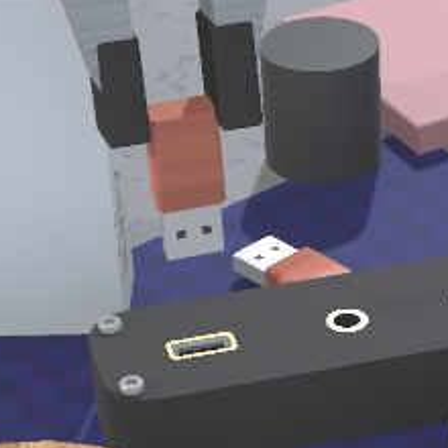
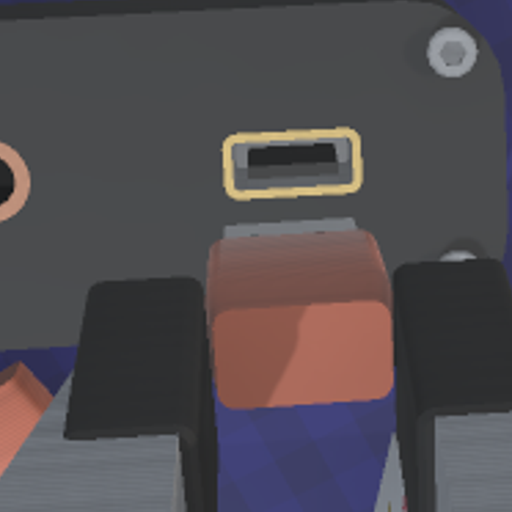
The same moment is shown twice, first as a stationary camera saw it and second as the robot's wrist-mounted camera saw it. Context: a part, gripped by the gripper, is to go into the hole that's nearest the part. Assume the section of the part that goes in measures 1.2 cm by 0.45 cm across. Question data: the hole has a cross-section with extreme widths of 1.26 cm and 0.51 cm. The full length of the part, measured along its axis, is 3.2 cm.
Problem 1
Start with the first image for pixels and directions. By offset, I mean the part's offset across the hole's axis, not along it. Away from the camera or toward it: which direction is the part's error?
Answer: Away from the camera.
